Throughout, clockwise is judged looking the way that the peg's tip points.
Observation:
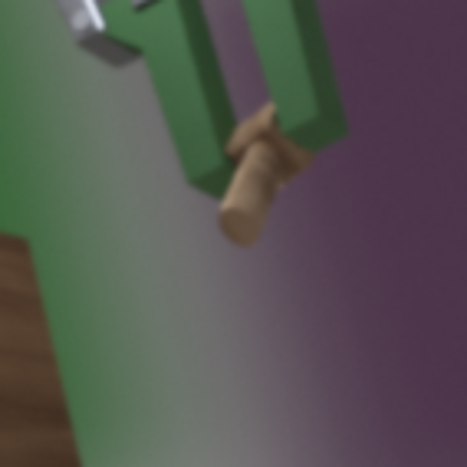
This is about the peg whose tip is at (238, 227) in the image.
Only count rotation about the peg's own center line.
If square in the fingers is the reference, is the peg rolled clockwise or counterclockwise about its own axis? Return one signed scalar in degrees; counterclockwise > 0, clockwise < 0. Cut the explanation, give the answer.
-9
